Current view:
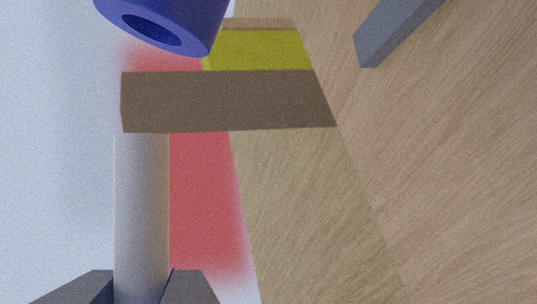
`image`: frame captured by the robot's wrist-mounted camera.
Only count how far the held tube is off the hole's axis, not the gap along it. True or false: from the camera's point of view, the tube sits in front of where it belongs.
False

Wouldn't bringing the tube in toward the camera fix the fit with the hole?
Yes
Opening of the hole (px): [152, 31]
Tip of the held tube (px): [141, 134]
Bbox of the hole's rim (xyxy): [121, 14, 182, 46]
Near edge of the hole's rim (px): [154, 22]
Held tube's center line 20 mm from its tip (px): [141, 207]
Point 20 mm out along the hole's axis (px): [121, 109]
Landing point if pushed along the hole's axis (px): [173, 52]
